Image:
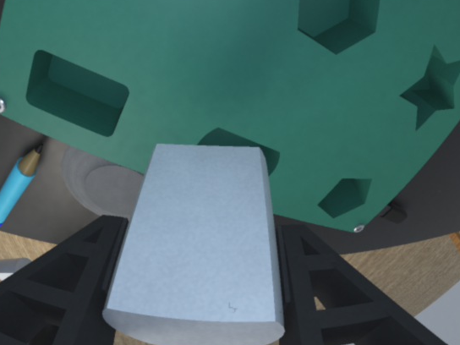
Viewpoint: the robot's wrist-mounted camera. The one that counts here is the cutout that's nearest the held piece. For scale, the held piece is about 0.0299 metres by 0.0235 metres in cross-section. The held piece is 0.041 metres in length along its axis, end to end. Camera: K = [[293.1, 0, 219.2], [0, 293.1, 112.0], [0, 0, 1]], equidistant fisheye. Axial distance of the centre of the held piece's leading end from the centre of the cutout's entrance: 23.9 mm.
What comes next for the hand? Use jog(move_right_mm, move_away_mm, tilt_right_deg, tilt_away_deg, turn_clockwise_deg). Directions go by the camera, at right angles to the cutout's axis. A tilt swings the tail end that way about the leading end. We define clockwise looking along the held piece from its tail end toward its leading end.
jog(9.1, 18.2, 7, 0, 28)
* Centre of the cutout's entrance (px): (236, 159)
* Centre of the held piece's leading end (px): (207, 172)
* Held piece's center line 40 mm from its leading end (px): (192, 329)
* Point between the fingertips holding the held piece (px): (201, 237)
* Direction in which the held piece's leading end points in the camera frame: [0.04, -0.52, 0.85]
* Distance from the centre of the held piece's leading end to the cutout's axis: 20.3 mm
